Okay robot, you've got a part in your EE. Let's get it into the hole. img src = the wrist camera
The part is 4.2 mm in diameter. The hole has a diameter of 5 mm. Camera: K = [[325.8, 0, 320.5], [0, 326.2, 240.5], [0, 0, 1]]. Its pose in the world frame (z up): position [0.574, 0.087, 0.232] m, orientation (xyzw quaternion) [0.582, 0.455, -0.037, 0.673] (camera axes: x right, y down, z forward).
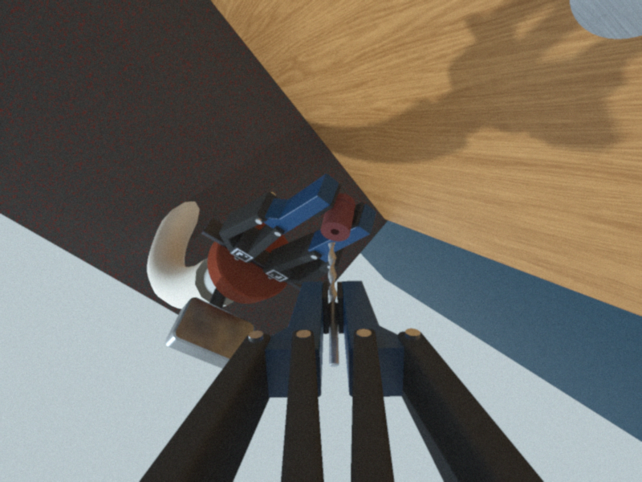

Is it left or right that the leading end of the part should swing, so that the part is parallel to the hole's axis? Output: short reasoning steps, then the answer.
Leading end at (331, 243)
50 mm back along its center line: (333, 333)
If it were straight, that would be at (311, 331)
The difference has a component of 21.8 px right
At about 2.25 px/mm, that's 21.8 / 2.25 = 9.7 mm
Its back end leans asin(9.7 / 50) = 11° that way, so its leading end points left
So: right
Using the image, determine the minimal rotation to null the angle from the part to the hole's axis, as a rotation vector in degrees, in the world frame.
[9, -5, 4]
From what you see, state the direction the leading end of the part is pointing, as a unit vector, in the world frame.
[-0.11, -0.75, -0.65]
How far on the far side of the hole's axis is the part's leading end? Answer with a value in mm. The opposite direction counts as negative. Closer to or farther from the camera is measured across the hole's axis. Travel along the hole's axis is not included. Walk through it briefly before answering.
Leading end at (331, 243), hole at (335, 232)
Gap along the axis ≈ 10.4 mm
Pushed straight in, it lands at (335, 228)
Its miss has a component of 3.5 px toward the camera
Scale that way ≈ 1.11 px/mm
Offset = 3.5 / 1.11 = 3.2 mm
So: -3.2
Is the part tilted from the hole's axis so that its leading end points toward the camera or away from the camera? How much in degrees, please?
away, 2°
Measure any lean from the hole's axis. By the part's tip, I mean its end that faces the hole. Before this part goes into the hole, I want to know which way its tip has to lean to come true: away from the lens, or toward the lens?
Toward the lens
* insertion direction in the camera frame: [0.20, -0.78, 0.59]
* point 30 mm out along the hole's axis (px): (324, 277)
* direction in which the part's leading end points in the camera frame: [0.00, -0.79, 0.61]
